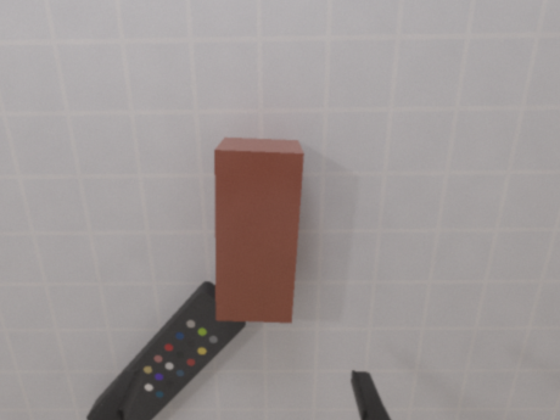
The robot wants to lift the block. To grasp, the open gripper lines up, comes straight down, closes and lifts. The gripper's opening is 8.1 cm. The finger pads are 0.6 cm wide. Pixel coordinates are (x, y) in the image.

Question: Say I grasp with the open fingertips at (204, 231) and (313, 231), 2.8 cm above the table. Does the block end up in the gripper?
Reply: Yes.
